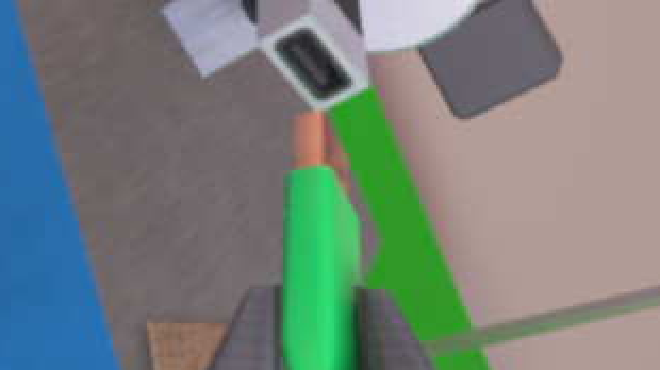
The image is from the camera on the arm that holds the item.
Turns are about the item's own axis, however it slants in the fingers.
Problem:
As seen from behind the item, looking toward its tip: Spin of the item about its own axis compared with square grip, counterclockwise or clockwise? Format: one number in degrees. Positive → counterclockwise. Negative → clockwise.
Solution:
21.1

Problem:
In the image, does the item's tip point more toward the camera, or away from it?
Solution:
away
